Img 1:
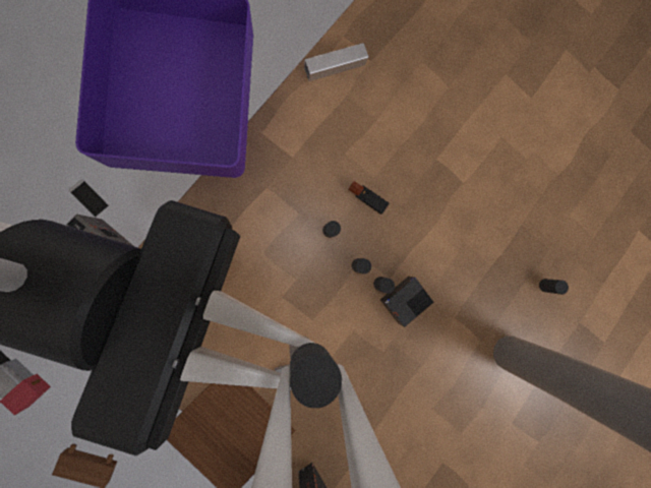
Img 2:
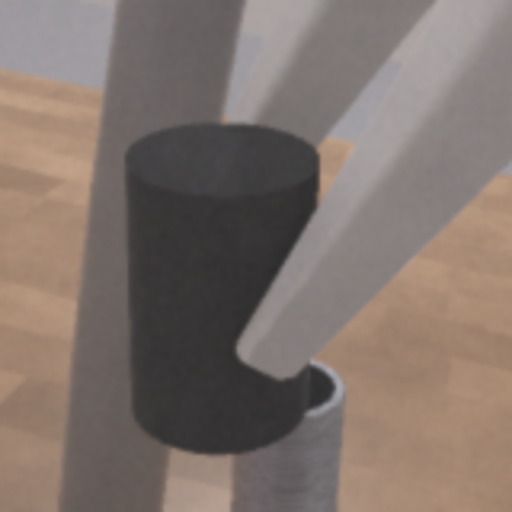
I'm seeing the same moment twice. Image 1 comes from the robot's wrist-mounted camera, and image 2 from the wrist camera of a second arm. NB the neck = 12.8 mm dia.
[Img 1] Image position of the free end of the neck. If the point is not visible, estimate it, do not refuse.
(312, 383)
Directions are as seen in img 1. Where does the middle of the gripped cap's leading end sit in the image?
(310, 364)
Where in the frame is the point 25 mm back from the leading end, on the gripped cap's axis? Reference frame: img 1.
(315, 377)
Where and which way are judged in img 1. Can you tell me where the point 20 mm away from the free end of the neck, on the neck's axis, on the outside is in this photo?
(316, 397)
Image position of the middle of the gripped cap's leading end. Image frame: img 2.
(220, 400)
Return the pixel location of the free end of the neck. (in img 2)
(290, 385)
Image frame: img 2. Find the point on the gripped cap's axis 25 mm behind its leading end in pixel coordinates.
(223, 194)
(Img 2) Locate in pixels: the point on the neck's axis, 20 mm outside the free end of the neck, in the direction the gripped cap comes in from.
(298, 227)
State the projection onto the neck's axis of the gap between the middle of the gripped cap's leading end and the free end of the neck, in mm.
0 mm
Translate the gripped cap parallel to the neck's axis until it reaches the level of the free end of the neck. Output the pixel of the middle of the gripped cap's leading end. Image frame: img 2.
(220, 403)
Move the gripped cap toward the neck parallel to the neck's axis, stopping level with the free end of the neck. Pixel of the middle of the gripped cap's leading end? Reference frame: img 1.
(310, 364)
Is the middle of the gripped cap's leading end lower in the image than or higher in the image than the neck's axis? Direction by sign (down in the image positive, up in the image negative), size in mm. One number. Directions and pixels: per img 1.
-9
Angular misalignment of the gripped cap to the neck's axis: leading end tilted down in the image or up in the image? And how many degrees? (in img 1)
down, 1°
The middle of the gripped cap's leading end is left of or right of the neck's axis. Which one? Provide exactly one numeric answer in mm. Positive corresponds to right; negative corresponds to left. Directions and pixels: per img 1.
-1
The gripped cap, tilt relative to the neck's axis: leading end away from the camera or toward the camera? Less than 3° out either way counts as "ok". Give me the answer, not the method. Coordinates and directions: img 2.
ok
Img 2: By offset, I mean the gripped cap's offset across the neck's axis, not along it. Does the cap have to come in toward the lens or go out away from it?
out
